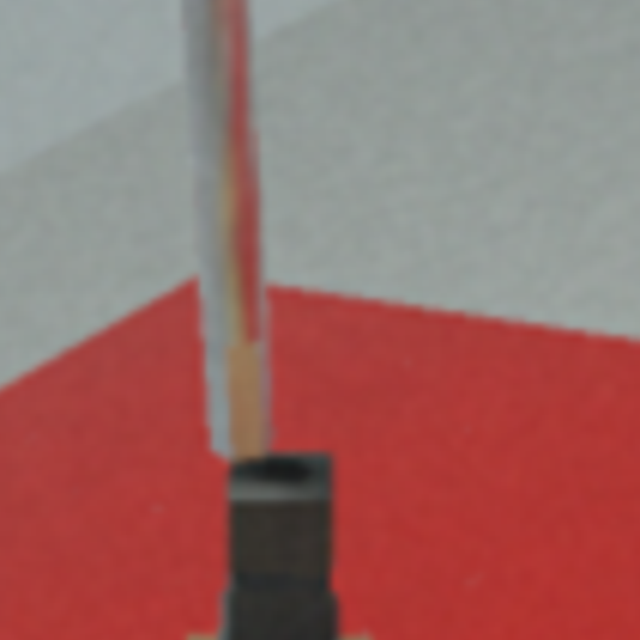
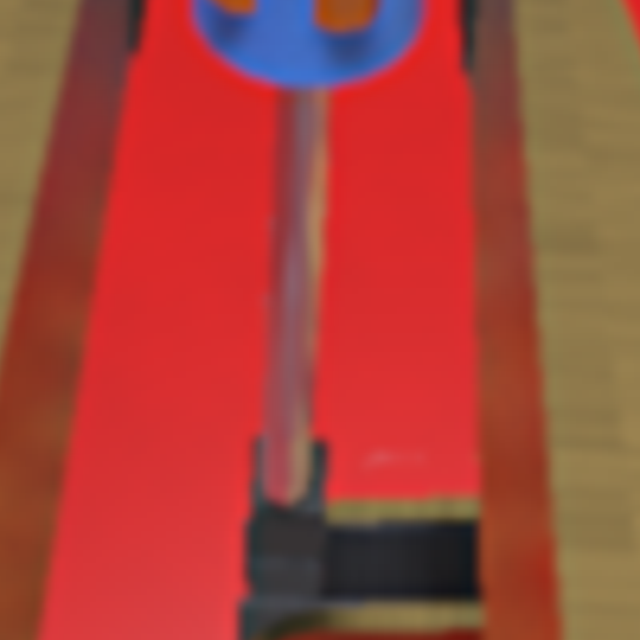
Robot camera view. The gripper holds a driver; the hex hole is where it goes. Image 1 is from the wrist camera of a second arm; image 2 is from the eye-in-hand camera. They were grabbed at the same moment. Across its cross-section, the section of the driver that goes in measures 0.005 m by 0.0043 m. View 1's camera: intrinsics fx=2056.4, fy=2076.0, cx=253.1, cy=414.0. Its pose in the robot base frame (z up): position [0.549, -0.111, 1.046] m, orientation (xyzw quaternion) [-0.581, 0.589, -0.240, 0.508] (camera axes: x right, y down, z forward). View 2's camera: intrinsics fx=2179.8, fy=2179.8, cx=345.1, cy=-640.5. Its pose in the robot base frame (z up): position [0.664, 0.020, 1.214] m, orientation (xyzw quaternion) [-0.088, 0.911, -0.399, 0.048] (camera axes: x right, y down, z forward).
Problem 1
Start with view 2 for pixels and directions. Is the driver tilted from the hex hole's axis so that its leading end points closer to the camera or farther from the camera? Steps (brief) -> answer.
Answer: Leading end at [284, 484]
50 mm back along its center line: [302, 119]
If it were straight, that would be at [304, 97]
The difference has a component of 21.4 px closer to the camera
At about 7.98 px/mm, that's 21.4 / 7.98 = 2.7 mm
Its back end leans asin(2.7 / 50) = 3° that way, so its leading end points farther from the camera
=> farther

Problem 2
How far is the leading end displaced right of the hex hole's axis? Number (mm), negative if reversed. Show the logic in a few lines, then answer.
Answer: Leading end at [284, 484], hex hole at [290, 470]
Gap along the axis ≈ 1.7 mm
Pushed straight in, it lands at [284, 496]
Its miss has a component of 4.8 px left
Scale that way ≈ 9.9 px/mm
Offset = 4.8 / 9.9 = 0.5 mm
=> -0.5

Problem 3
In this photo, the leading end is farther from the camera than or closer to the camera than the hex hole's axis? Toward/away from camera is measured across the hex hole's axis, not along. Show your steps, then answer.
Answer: View 2: leading end at [284, 484], hex hole at [290, 470]
View 1: leading end at [242, 449], hex hole at [281, 471]
Let g be the gap along the axis, d the offset away from view 2's camera, and s the offset to the right in view 2
s ≈ -0.5 mm
In view 2 it looks -1.3 mm out along the axis: 0.63 g + 0.78 d = -1.3
In view 1 it looks 1.7 mm out along the axis: 0.88 g - 0.47 s = 1.7
Solving: g = 1.7 mm, d = -3.0 mm
=> closer

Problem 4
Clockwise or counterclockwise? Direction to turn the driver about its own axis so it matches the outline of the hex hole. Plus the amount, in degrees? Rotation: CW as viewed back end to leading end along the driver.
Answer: Hard to tell from this view: somewhere between 37° clockwise and 6° clockwise. A closer look or another angle would help.
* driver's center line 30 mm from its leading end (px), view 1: [220, 77]
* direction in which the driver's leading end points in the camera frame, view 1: [0.05, 0.89, 0.45]
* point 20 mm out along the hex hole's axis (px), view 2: [297, 326]
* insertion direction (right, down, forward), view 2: [-0.05, 0.91, 0.41]
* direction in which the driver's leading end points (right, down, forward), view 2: [-0.04, 0.89, 0.45]
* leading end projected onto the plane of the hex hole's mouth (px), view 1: [243, 468]

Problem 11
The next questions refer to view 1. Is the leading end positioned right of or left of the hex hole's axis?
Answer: left
